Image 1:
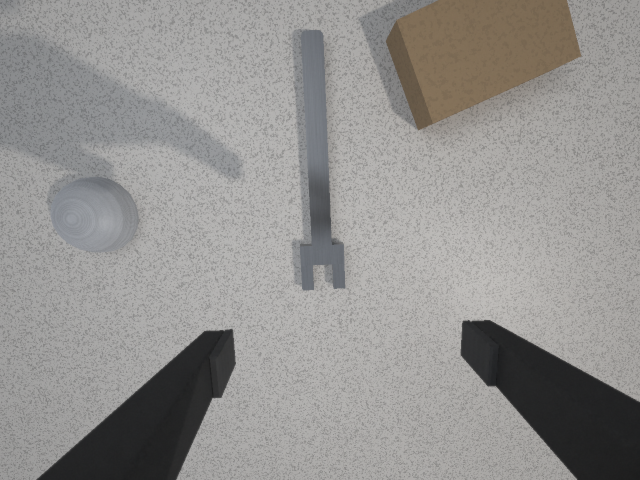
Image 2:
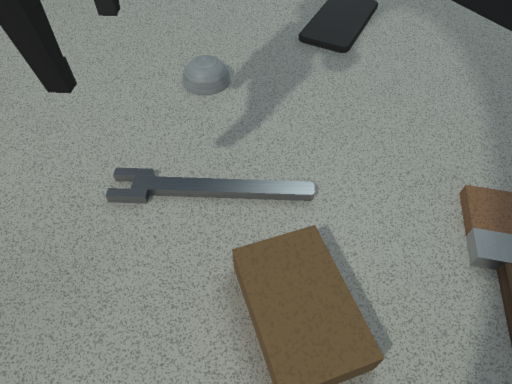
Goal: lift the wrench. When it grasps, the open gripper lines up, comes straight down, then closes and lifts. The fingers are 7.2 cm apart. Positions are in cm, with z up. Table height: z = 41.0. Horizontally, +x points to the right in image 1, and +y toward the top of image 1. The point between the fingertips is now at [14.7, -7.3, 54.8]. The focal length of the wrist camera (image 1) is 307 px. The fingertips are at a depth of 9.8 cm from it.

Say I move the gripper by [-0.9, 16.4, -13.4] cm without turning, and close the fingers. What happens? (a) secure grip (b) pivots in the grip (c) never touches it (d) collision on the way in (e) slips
c

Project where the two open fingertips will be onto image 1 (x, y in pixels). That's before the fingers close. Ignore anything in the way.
[260, 7] and [370, 5]
